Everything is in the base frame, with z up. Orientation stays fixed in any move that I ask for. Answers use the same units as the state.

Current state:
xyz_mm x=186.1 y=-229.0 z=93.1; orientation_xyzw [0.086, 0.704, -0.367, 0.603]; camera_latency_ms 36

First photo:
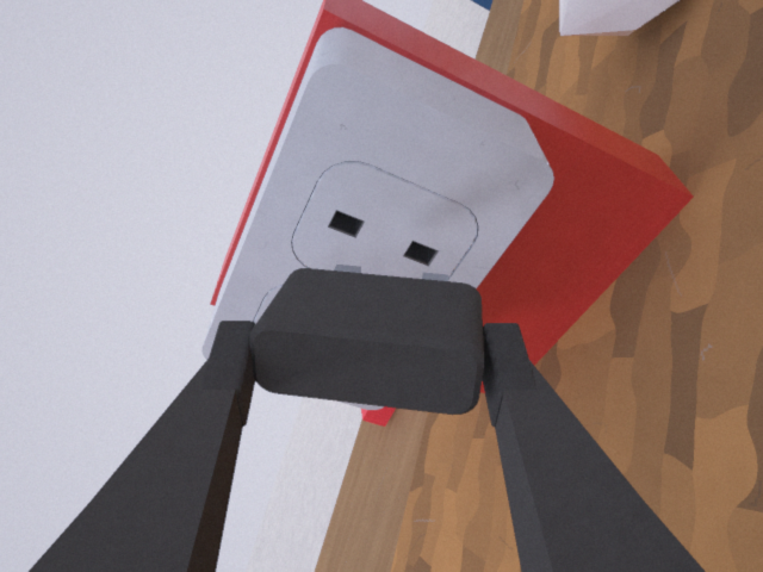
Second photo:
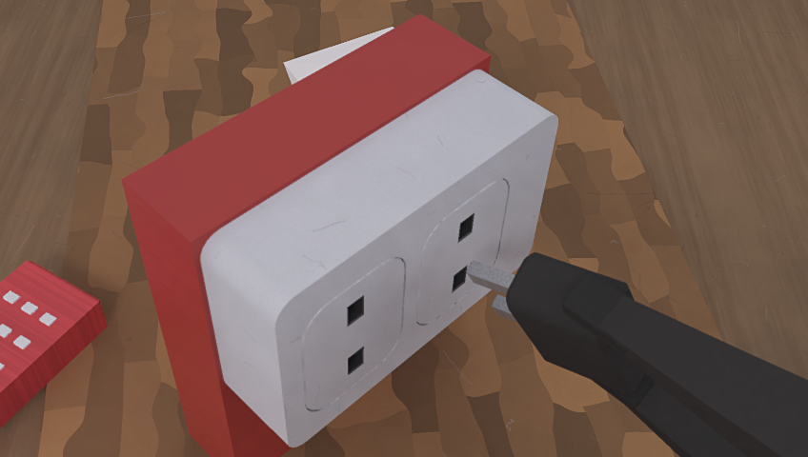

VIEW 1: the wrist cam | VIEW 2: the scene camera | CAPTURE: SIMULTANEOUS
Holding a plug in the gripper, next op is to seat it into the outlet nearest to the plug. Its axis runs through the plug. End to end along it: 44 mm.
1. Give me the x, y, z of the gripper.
x=186.1 y=-229.0 z=93.1
